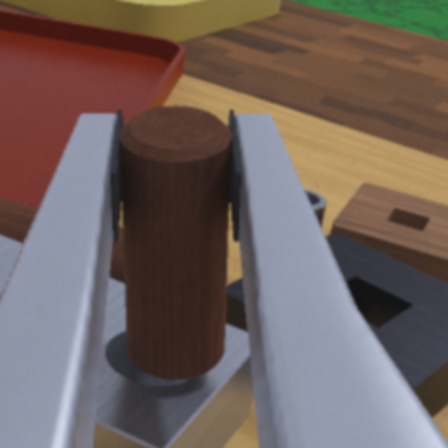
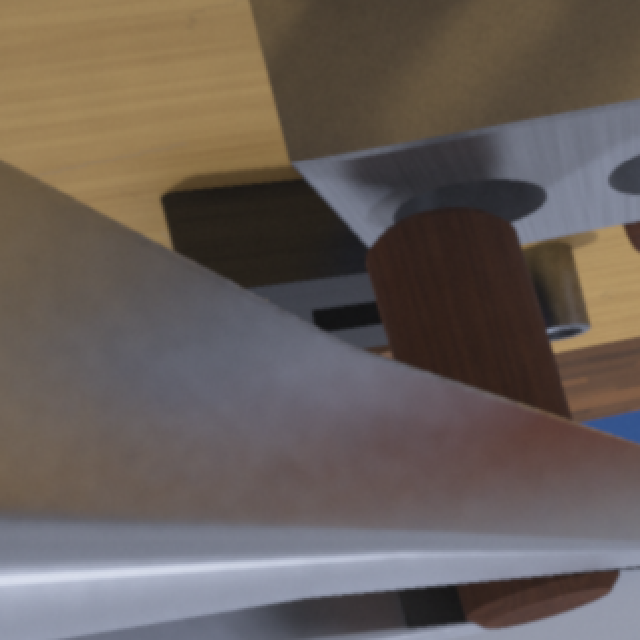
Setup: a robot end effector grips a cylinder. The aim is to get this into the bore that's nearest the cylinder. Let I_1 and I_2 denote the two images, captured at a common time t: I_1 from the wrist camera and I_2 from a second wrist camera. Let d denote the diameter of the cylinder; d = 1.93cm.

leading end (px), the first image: (175, 352)
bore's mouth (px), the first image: (154, 355)
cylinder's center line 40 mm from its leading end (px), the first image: (175, 176)
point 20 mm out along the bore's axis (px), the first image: (166, 268)
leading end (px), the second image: (439, 239)
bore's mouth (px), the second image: (471, 208)
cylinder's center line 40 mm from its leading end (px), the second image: (525, 532)
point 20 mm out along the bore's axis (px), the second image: (508, 359)
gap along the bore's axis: 3 mm
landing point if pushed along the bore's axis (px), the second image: (433, 215)
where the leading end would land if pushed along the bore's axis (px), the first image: (173, 365)
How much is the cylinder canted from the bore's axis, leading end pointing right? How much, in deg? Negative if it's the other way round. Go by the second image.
-2
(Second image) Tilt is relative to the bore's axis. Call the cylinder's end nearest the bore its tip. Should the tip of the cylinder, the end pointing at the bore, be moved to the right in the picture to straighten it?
Yes
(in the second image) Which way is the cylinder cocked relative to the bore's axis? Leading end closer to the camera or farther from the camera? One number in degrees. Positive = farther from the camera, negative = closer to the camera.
9
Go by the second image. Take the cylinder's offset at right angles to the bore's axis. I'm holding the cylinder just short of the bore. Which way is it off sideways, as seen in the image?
Left.
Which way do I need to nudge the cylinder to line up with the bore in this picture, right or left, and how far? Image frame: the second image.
Right, 5 mm
